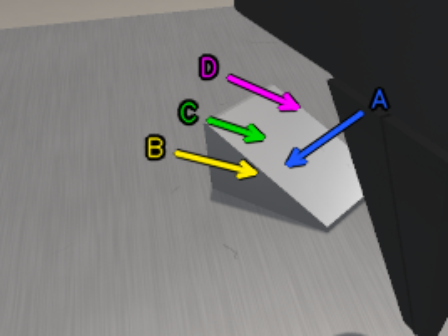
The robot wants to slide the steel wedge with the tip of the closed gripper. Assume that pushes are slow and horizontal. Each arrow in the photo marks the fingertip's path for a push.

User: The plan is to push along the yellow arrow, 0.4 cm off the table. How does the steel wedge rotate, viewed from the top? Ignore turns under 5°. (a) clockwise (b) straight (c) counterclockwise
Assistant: c
